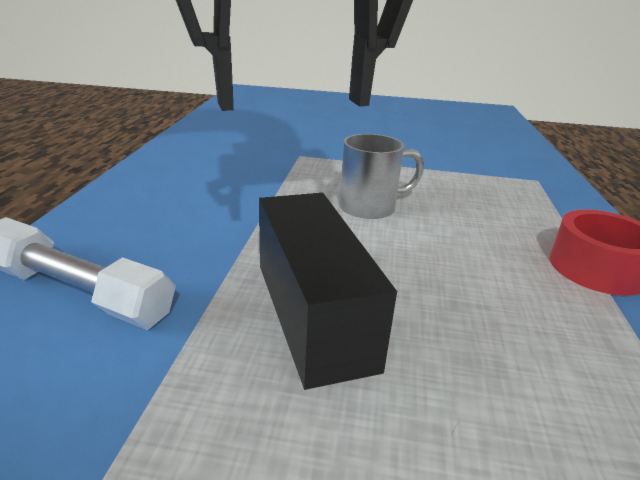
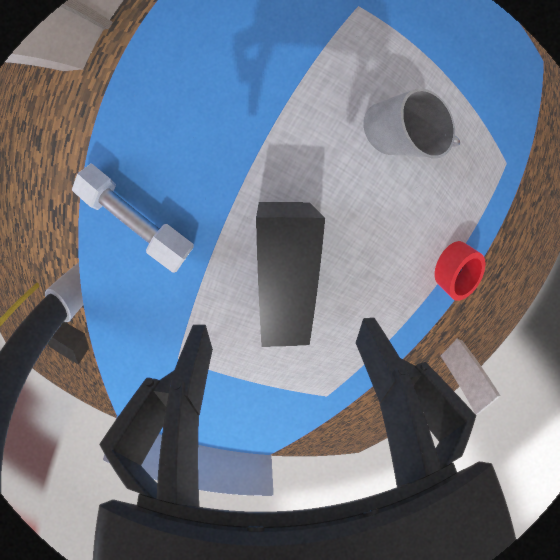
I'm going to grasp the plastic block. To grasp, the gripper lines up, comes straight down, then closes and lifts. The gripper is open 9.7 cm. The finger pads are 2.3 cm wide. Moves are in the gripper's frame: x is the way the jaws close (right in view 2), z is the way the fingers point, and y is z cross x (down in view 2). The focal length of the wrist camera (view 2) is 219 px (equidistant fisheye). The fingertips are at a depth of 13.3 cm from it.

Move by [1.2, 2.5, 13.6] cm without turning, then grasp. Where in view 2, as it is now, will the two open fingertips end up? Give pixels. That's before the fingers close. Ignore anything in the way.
[245, 270] and [325, 268]

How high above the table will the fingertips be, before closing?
4.1 cm

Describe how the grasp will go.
It's held firmly, and lifts cleanly.

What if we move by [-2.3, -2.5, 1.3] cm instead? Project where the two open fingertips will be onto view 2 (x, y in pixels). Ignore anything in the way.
[173, 294] and [326, 290]

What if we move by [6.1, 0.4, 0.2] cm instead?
[305, 338] and [425, 325]
